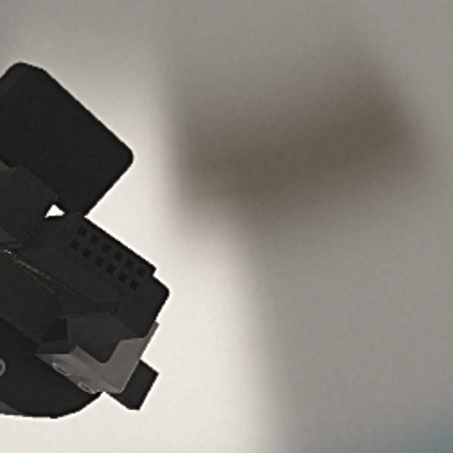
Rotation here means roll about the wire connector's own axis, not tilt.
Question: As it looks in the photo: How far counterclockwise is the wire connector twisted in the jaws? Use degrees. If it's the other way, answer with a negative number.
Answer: +4.9
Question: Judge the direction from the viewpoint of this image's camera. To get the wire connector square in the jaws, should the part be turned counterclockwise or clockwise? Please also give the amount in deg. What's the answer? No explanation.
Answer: 4.9° clockwise
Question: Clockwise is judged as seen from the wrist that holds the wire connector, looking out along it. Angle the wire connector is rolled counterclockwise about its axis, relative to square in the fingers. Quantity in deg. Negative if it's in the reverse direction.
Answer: -4.9
